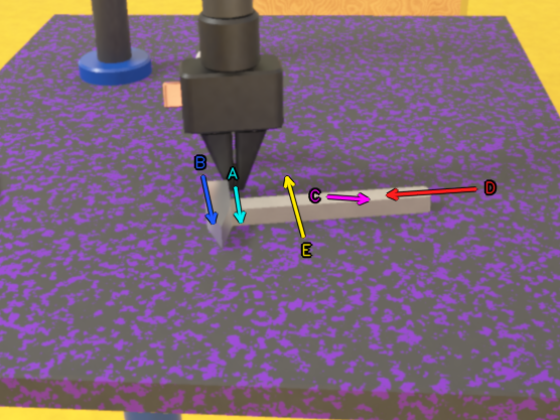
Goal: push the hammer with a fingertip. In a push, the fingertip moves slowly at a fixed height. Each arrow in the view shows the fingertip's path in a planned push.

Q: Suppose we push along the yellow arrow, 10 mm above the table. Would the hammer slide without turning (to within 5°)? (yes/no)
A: no
